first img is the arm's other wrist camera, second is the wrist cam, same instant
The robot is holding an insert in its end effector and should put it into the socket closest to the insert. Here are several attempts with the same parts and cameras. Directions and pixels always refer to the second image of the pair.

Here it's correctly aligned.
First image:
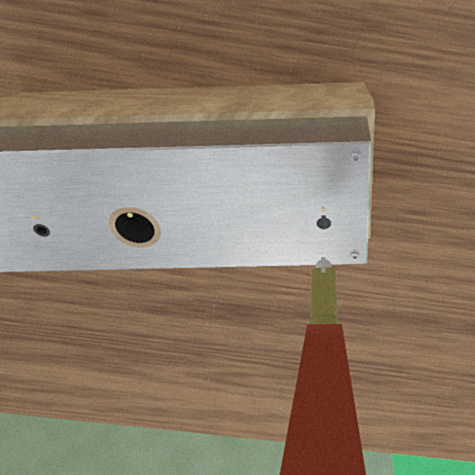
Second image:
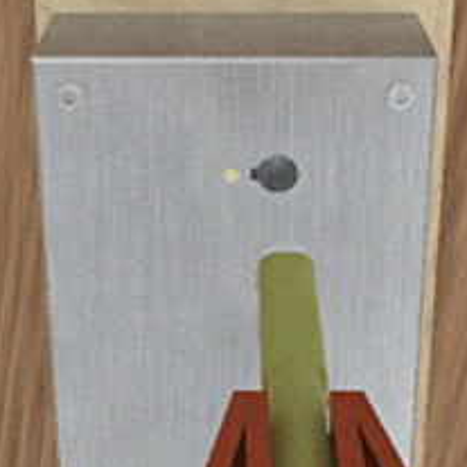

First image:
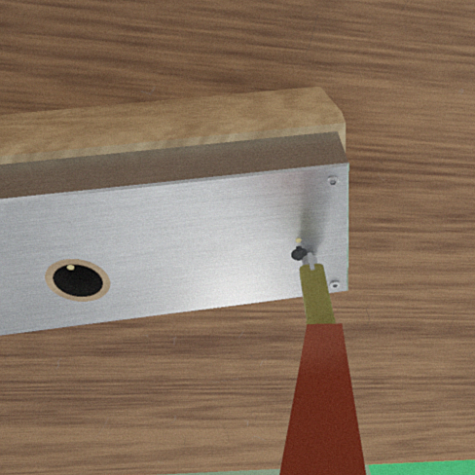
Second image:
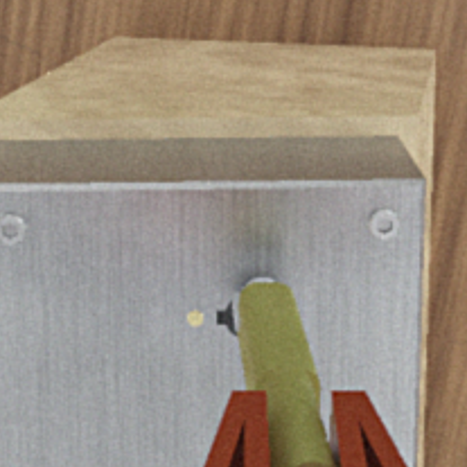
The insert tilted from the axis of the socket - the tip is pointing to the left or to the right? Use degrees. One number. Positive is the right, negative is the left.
-2
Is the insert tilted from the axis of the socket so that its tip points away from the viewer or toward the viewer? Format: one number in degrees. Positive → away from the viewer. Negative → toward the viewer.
0
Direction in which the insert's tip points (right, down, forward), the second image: [-0.07, -0.19, 0.98]
